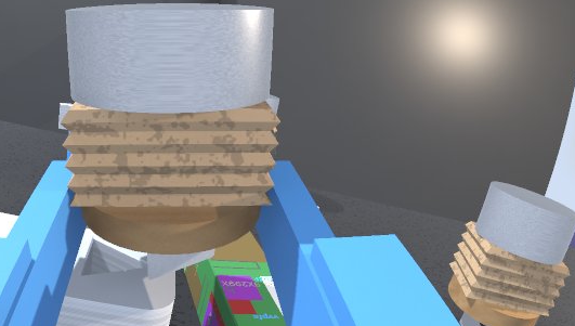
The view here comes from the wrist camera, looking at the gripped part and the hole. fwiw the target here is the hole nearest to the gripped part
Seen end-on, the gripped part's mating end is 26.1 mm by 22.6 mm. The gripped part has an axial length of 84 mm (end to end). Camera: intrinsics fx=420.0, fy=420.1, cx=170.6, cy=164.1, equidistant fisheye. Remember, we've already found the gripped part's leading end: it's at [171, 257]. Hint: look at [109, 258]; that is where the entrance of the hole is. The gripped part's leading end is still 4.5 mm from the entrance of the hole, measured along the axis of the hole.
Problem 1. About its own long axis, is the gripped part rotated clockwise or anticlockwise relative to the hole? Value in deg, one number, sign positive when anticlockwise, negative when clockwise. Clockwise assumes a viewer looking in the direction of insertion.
1
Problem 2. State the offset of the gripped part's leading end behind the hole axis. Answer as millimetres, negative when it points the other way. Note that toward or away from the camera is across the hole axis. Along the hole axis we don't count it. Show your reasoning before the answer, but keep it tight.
Tip at [171, 257], hole at [109, 258]
Gap along the axis ≈ 4.5 mm
Pushed straight in, it lands at [169, 268]
Its miss has a component of 0.5 px toward the viewer
Scale that way ≈ 1.44 px/mm
Offset = 0.5 / 1.44 = 0.3 mm
Final answer: -0.3
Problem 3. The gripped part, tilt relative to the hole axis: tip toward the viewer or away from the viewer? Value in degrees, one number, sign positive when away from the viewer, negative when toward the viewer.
7
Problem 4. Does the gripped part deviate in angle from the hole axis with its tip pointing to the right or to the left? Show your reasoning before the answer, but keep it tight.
Tip at [171, 257]
50 mm back along its center line: [170, 120]
If it were straight, that would be at [197, 118]
The difference has a component of 27.2 px to the left
At about 3.28 px/mm, that's 27.2 / 3.28 = 8.3 mm
Its top leans asin(8.3 / 50) = 10° that way, so its tip points to the right
Final answer: Right
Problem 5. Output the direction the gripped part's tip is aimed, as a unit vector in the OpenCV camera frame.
[0.01, 0.91, 0.41]
